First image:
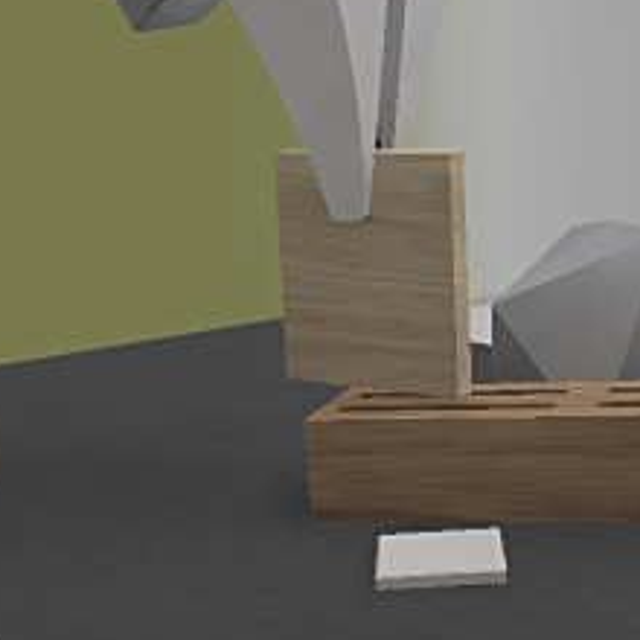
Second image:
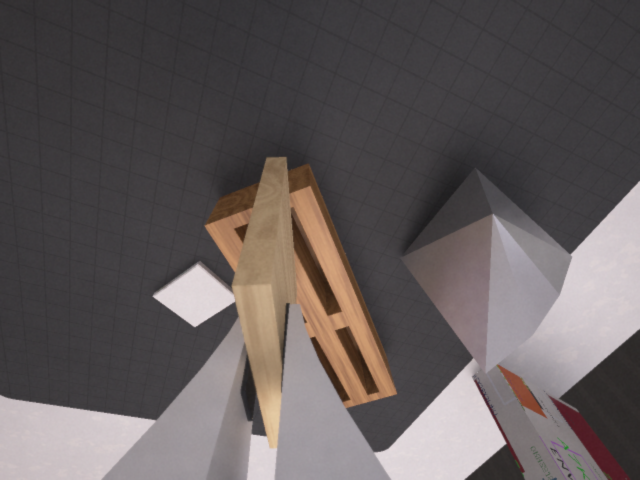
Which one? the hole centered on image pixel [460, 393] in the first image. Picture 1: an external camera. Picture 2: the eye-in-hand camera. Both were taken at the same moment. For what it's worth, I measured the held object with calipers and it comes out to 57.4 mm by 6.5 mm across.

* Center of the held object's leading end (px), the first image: (376, 386)
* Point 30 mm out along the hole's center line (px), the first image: (452, 283)
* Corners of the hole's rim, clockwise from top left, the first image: (354, 398), (361, 392), (570, 388), (565, 393)
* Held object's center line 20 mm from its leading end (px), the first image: (373, 314)
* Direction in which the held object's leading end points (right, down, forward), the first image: [0.06, 0.98, 0.21]
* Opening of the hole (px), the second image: (312, 267)
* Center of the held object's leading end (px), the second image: (283, 230)
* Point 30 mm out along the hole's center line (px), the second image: (315, 318)
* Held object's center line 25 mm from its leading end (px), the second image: (280, 271)
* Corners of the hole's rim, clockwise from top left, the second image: (275, 213), (293, 206), (342, 311), (327, 316)
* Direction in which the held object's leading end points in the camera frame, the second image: [-0.06, -0.56, 0.83]
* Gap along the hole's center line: 2.9 mm
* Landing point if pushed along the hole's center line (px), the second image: (284, 226)
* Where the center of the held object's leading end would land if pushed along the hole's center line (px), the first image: (377, 397)

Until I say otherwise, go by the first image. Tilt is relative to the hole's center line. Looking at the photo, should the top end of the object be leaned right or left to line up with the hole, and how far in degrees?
Left, 2°

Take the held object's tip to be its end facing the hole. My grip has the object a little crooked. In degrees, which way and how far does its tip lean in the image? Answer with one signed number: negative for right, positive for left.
2°

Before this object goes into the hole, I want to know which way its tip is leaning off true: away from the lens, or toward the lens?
Away from the lens

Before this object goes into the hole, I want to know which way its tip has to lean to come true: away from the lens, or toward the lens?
Toward the lens

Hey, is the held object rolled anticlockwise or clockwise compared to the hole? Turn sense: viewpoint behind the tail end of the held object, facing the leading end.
Clockwise

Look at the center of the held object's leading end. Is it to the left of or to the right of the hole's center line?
Left

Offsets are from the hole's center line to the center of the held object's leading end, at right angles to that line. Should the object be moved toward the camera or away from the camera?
toward the camera

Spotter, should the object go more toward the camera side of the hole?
Yes

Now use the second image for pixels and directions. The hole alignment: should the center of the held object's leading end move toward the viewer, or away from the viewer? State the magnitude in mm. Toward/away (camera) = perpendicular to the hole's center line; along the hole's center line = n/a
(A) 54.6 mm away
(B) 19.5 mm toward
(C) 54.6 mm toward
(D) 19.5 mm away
D

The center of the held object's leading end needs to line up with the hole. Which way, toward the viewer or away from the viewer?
Away

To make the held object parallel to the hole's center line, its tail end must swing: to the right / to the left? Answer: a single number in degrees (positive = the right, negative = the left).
0
